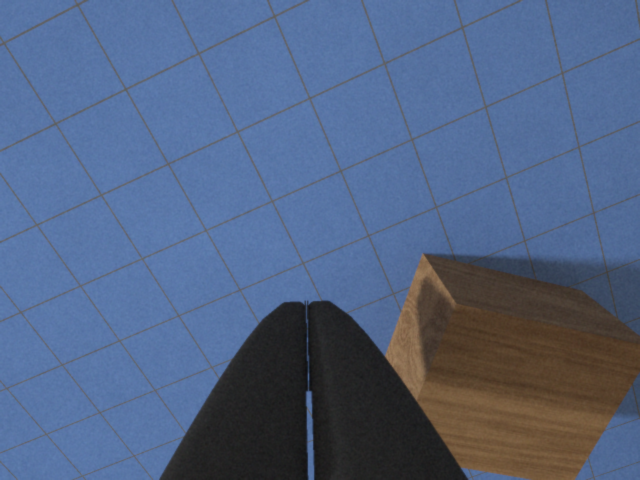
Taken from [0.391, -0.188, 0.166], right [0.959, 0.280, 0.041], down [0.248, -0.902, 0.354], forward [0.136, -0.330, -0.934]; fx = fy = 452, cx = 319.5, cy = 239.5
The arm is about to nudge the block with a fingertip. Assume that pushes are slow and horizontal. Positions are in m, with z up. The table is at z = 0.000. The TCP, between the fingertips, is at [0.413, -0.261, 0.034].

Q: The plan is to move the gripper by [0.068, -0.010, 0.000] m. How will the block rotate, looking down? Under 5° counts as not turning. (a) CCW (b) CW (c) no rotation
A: c

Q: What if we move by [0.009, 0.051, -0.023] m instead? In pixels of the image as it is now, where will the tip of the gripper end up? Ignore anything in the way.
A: [371, 160]

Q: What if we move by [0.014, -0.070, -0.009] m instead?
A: [294, 455]

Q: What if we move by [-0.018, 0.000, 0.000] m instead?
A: [252, 299]

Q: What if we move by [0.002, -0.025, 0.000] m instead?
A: [293, 375]

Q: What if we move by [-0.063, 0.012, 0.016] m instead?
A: [95, 252]

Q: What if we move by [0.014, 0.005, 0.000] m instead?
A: [352, 308]
